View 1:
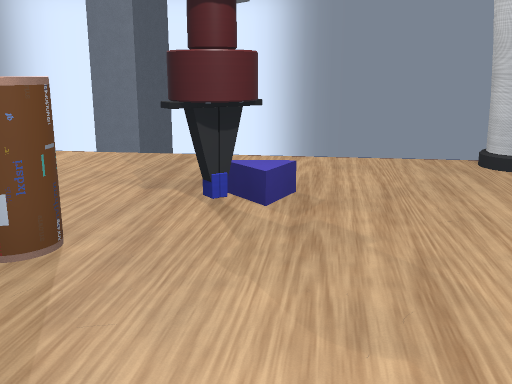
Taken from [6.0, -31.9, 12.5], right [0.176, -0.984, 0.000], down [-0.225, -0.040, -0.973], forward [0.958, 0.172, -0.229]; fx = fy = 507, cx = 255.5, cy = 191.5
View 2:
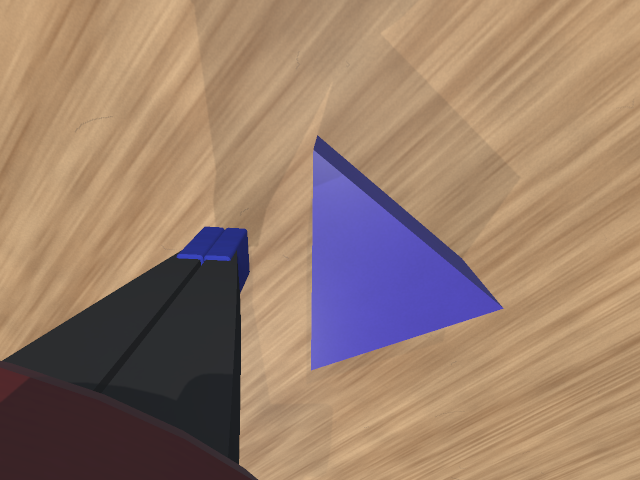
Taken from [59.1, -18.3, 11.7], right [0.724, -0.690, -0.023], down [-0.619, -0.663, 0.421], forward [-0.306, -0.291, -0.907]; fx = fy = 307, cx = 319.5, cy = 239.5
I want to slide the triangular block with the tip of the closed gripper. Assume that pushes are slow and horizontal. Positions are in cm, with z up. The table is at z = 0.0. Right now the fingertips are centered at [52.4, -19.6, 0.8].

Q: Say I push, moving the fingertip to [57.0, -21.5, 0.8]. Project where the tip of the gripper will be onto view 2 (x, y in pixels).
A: [345, 208]

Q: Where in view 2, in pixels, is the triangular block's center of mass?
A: [370, 262]

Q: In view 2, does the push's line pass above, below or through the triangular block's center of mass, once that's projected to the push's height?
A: Above it

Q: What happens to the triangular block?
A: It slides, and turns clockwise by about 25° (seen from above).
